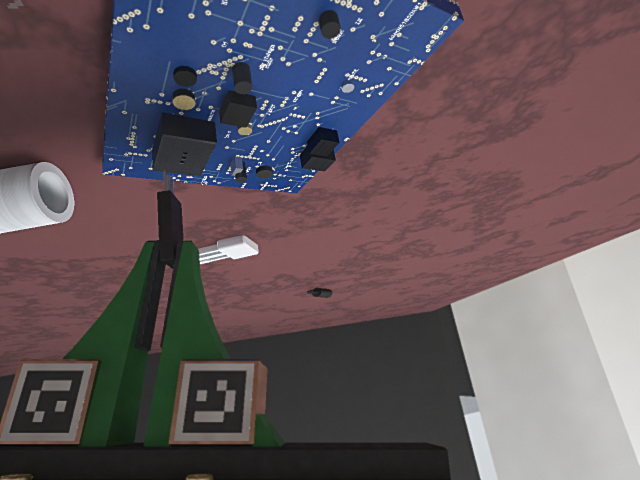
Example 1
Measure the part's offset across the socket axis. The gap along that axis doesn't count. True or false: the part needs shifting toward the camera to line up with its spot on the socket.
False
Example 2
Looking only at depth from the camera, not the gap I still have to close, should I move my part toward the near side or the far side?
Toward the far side.
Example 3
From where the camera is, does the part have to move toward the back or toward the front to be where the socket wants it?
back
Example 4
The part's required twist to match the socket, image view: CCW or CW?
CW
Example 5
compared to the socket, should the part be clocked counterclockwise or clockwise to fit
clockwise
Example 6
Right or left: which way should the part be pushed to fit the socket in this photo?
It should be pushed to the right.
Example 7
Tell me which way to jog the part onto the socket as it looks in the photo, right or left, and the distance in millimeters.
Right, 4 millimeters
